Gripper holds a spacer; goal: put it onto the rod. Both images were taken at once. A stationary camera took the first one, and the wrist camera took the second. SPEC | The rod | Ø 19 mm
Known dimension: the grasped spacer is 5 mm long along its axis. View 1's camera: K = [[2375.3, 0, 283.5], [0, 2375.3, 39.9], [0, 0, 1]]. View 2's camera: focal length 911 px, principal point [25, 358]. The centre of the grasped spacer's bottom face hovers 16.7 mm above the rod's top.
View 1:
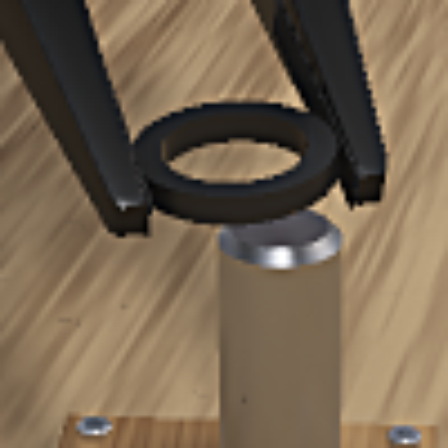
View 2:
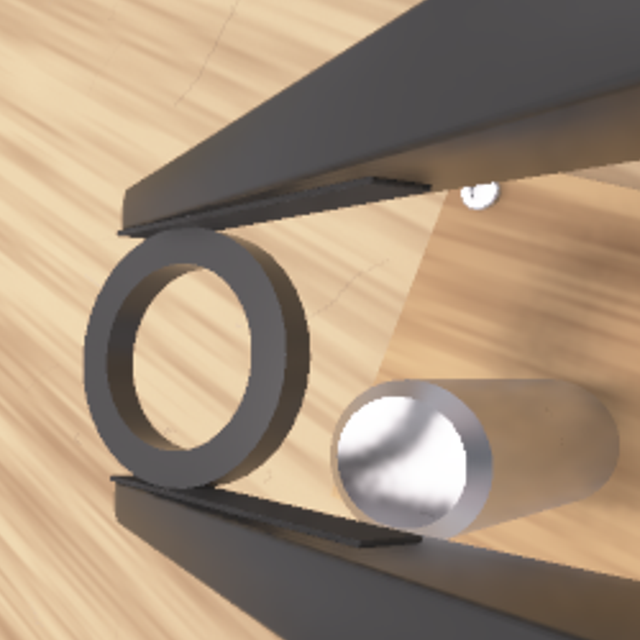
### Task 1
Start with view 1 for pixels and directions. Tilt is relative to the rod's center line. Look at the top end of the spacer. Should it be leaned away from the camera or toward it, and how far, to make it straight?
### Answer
Away from the camera, 4 degrees

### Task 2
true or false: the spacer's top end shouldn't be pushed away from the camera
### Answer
false

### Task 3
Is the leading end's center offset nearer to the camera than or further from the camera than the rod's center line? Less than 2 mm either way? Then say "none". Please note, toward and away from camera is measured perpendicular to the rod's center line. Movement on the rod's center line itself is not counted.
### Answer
Nearer

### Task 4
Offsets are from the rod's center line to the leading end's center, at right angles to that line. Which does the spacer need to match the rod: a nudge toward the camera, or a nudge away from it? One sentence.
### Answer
It needs a nudge away from the camera.

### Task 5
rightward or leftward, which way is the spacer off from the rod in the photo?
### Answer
leftward

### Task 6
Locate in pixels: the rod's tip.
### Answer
[280, 226]

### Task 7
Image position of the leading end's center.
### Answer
[235, 175]

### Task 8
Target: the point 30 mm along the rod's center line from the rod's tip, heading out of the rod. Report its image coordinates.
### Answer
[279, 39]

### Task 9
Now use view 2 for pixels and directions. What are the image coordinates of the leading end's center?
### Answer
[199, 359]

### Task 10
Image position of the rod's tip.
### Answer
[398, 462]

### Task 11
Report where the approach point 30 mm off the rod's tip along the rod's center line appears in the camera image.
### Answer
[250, 483]

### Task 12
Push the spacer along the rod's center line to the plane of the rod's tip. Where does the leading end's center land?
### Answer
[279, 361]

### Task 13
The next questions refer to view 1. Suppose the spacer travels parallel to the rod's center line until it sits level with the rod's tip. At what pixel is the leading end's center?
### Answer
[236, 282]
